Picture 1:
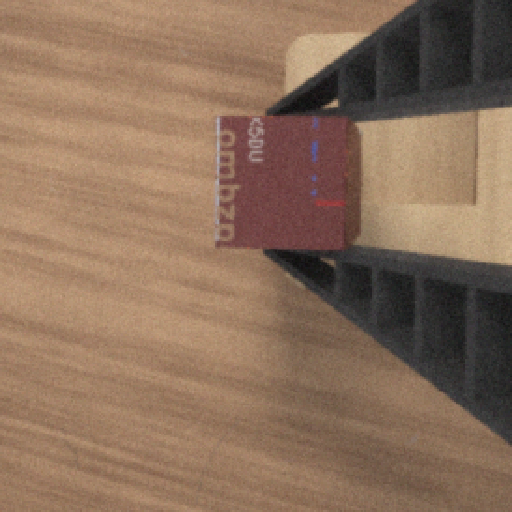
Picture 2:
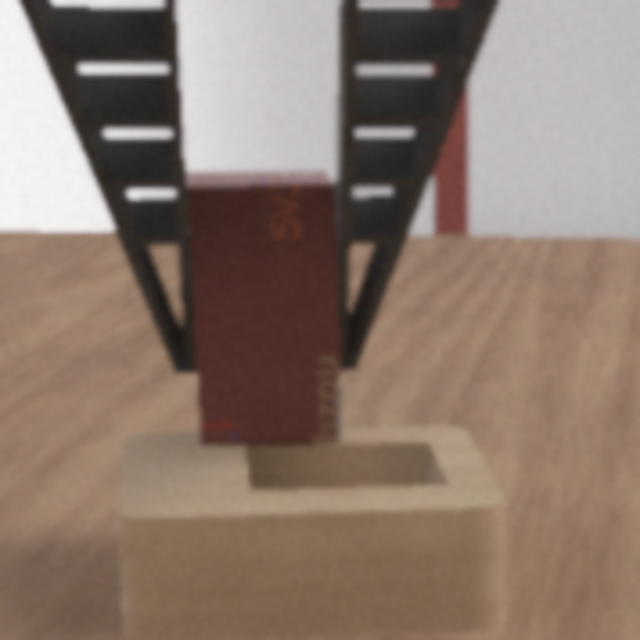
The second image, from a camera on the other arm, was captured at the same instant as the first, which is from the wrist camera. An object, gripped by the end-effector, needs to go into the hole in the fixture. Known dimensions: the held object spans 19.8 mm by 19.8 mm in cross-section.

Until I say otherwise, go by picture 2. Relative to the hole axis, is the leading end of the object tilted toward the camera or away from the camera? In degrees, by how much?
0 deg

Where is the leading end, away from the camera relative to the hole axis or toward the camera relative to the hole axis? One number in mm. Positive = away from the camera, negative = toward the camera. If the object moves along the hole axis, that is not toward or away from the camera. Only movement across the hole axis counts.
18.2

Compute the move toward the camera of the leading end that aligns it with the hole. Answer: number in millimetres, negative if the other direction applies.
18.2
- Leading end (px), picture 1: [310, 183]
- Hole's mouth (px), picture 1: [407, 135]
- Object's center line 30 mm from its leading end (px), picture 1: [286, 182]
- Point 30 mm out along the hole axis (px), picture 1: [408, 123]
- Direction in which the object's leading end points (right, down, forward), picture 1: [0.15, -0.03, 0.99]
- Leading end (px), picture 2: [269, 429]
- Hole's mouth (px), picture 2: [343, 465]
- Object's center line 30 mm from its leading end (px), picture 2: [260, 220]
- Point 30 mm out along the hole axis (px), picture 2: [337, 246]
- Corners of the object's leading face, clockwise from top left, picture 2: [199, 417], [333, 413], [342, 442], [200, 446]
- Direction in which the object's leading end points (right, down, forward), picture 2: [-0.01, 0.94, 0.33]
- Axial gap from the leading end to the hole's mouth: 1.2 mm
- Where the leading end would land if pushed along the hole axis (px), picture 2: [269, 437]
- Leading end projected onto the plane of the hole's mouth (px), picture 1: [310, 183]

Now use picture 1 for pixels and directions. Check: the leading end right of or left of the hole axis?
Left

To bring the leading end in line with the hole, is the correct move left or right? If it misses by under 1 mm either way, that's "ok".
Right
